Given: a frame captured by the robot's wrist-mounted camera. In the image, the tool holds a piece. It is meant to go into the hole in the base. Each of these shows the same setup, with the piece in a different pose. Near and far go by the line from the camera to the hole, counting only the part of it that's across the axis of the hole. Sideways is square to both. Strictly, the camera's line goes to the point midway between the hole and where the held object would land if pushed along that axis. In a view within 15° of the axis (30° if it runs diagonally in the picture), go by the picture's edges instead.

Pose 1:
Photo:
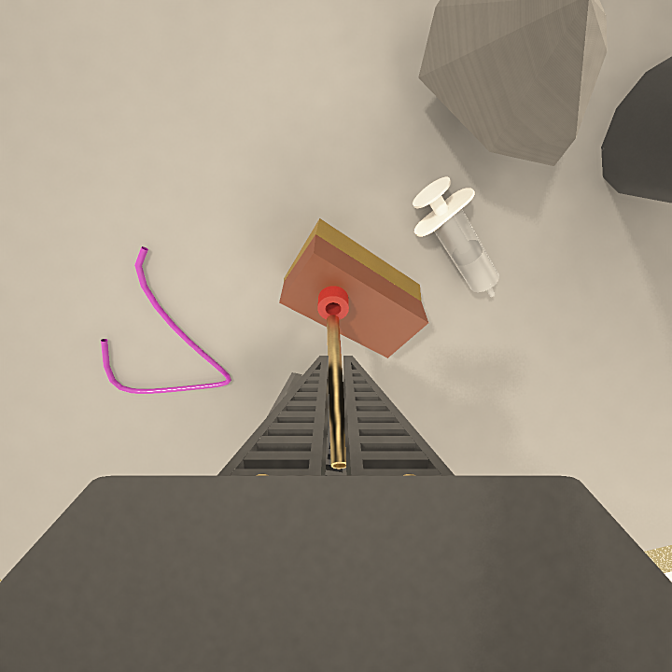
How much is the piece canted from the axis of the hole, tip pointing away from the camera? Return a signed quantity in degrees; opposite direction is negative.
-5
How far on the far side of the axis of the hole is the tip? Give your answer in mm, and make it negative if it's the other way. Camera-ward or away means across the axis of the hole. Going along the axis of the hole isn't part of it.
6.3
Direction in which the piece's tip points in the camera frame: [-0.04, -0.74, 0.68]

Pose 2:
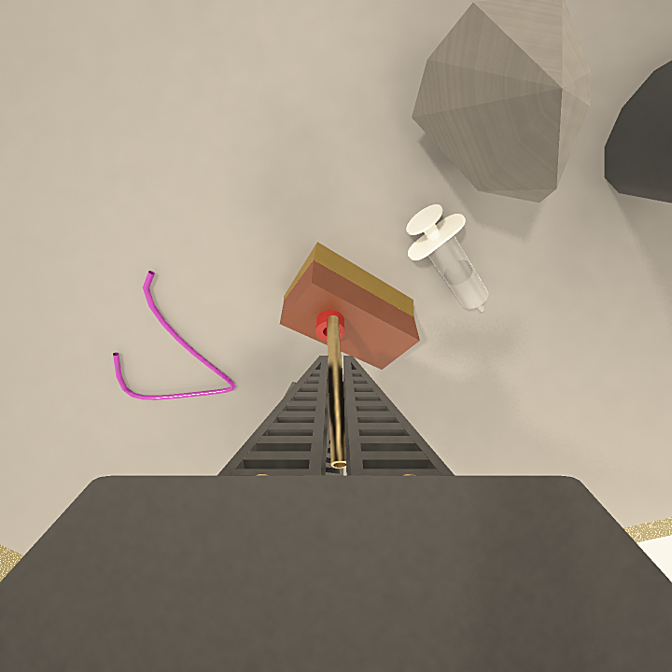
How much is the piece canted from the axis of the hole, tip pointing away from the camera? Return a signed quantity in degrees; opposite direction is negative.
0
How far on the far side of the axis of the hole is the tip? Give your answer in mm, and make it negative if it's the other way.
-12.2
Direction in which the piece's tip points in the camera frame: [-0.04, -0.73, 0.69]

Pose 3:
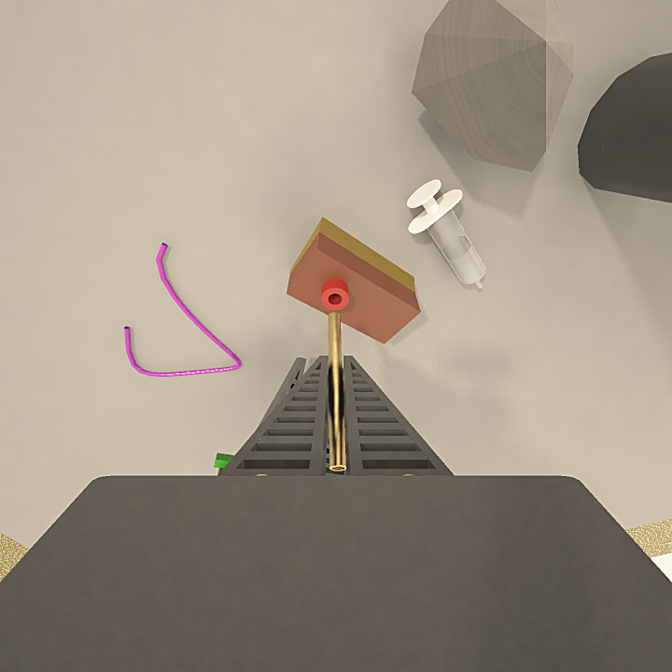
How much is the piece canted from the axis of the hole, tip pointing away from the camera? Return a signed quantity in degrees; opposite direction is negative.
-7
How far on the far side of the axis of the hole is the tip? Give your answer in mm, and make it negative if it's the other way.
-5.6
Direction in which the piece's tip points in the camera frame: [-0.02, -0.78, 0.63]

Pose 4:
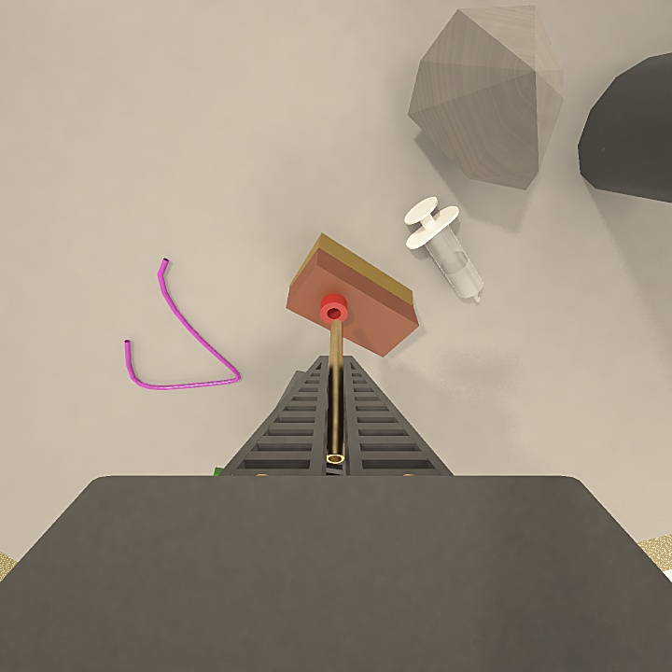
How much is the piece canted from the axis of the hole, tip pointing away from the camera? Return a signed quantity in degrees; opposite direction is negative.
2
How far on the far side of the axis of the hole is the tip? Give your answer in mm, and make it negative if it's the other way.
-6.5
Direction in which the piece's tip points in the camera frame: [0.01, -0.65, 0.76]

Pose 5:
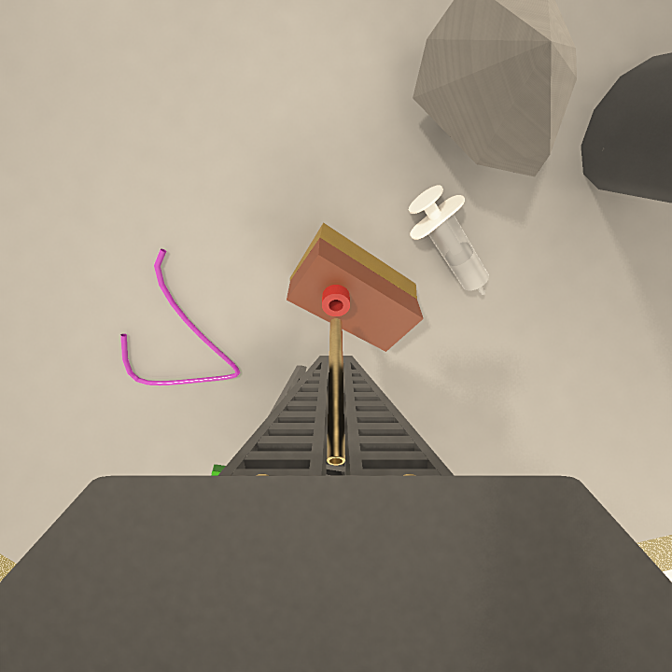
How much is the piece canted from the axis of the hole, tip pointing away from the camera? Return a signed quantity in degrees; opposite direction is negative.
0
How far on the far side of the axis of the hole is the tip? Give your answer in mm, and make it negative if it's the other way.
0.0
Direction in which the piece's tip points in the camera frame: [0.00, -0.68, 0.74]

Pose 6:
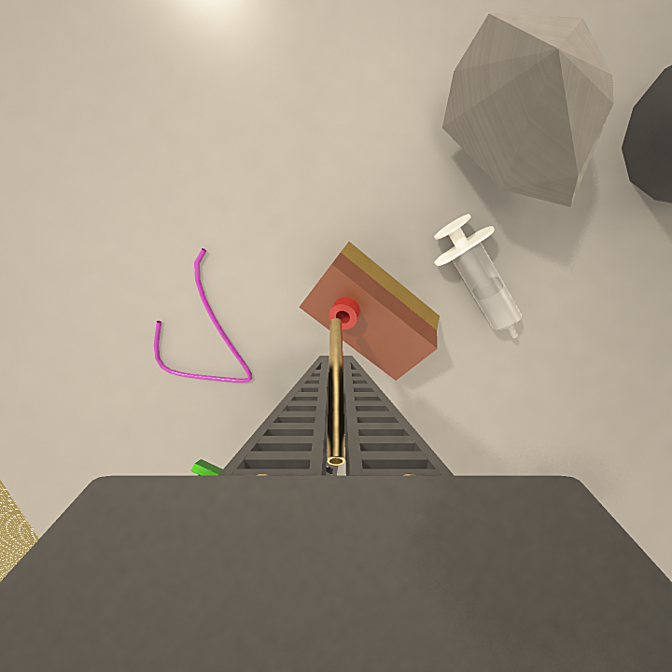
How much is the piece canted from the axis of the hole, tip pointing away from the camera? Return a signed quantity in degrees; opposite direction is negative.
-4
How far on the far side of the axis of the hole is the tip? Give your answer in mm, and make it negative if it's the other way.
-1.7
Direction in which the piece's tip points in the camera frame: [0.00, -0.68, 0.74]

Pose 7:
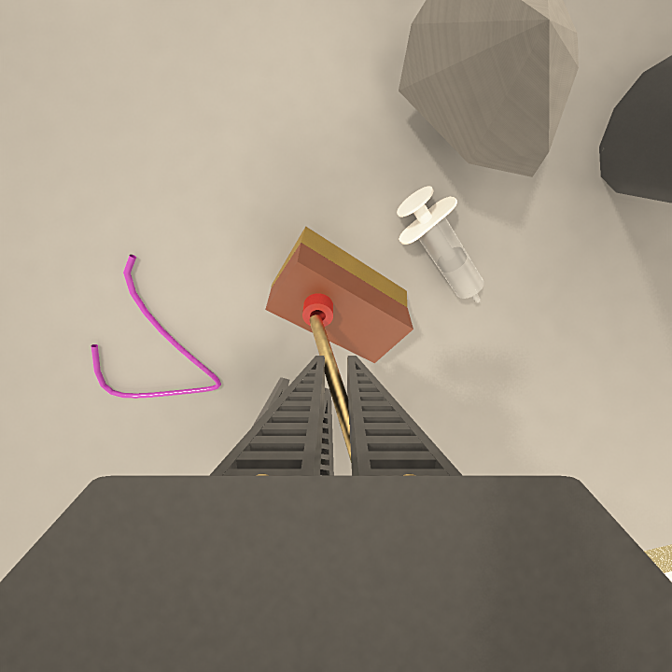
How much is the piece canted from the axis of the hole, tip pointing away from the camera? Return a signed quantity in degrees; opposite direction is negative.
-5
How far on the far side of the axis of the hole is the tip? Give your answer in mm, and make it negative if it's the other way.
0.4
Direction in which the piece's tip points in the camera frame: [-0.26, -0.73, 0.63]
